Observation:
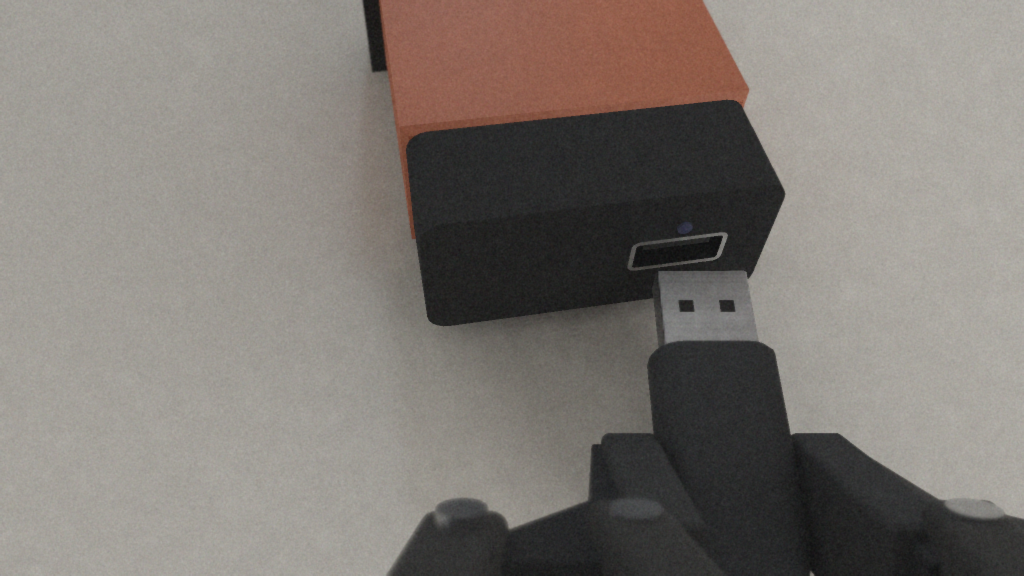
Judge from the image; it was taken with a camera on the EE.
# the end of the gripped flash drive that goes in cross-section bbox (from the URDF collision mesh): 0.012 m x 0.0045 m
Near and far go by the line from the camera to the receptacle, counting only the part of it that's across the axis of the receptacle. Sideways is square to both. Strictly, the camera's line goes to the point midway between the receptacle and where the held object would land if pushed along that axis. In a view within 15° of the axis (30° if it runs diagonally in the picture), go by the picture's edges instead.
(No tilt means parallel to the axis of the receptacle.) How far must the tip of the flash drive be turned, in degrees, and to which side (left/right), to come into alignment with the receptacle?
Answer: 11 degrees, left
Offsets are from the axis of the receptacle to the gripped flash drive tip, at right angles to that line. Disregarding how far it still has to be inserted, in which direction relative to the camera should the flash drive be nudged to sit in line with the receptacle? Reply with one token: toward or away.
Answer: toward
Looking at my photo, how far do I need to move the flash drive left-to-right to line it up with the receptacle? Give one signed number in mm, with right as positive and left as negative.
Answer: -1.3 mm
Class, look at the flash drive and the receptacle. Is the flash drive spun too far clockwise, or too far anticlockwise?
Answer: anticlockwise
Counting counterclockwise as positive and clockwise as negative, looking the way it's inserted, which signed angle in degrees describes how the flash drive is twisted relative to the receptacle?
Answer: 2°
